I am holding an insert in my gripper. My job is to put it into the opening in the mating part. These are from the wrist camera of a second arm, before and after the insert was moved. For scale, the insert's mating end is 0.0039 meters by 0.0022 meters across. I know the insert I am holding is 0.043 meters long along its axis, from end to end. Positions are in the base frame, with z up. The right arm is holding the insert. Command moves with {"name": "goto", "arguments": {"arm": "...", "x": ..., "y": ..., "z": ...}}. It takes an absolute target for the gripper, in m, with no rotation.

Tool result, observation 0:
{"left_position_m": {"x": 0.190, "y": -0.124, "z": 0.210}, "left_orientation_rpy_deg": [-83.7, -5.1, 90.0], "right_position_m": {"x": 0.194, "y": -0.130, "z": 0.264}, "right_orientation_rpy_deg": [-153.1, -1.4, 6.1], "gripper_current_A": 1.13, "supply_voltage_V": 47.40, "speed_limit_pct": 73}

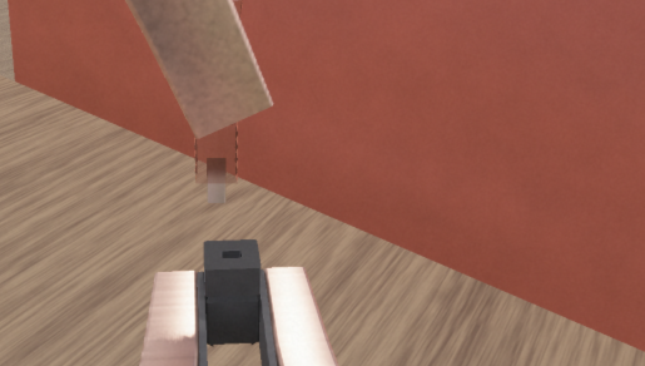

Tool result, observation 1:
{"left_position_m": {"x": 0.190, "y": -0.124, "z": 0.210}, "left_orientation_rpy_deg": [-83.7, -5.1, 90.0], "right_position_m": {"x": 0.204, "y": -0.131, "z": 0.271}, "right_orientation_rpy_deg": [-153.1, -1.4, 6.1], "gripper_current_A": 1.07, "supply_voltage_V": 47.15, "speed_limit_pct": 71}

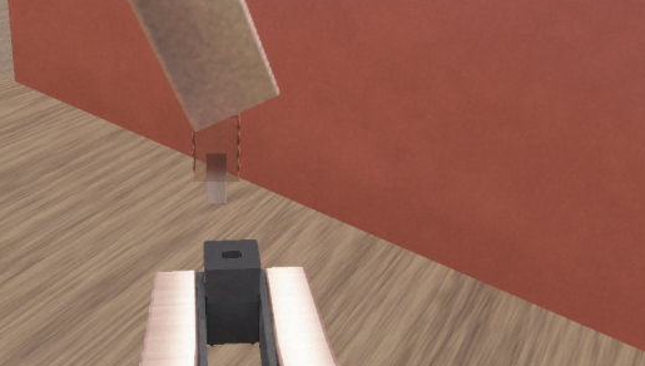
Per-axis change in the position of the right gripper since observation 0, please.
{"x": 0.010, "y": -0.001, "z": 0.007}
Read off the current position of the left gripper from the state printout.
{"x": 0.190, "y": -0.124, "z": 0.210}
